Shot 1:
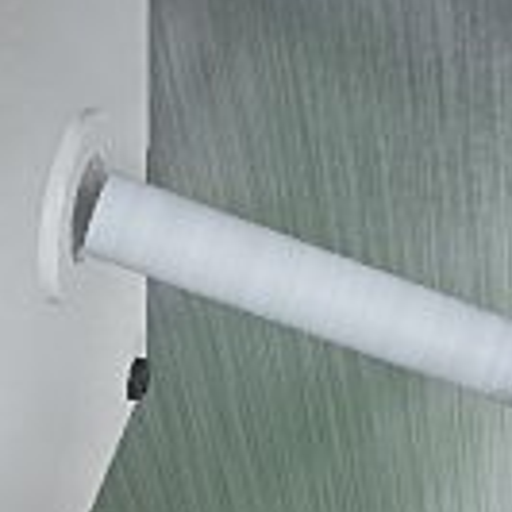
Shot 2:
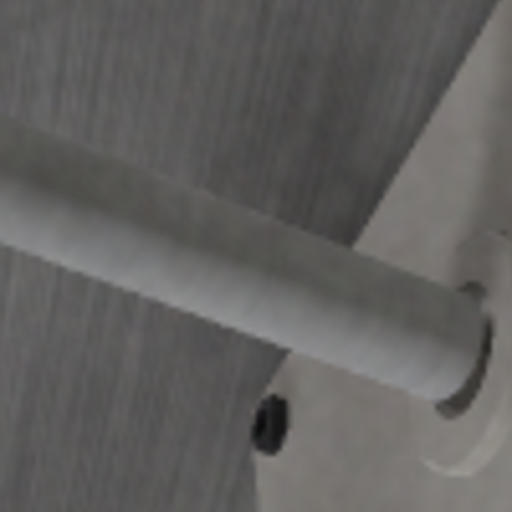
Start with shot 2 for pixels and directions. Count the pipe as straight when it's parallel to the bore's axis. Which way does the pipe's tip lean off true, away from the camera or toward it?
Away
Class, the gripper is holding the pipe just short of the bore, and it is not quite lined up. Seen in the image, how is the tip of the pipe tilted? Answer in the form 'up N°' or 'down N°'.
down 8°
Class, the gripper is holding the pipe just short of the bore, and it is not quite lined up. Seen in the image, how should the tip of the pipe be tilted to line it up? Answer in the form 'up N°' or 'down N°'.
up 8°
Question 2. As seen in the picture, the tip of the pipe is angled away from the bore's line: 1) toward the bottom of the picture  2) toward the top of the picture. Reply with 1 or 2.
1
